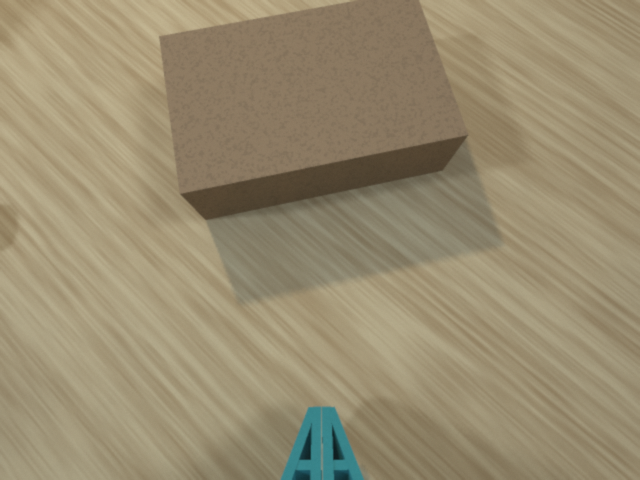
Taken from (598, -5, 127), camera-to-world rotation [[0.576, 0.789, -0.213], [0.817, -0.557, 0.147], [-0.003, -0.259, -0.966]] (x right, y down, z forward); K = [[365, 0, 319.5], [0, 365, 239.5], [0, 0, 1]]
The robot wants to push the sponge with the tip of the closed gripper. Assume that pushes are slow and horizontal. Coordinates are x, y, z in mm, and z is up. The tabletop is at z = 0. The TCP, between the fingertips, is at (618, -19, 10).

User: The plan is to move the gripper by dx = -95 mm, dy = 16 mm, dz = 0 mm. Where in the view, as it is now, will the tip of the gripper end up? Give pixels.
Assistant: (204, 153)

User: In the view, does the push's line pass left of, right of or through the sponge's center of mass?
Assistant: Left of it

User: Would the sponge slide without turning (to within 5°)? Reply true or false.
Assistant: false
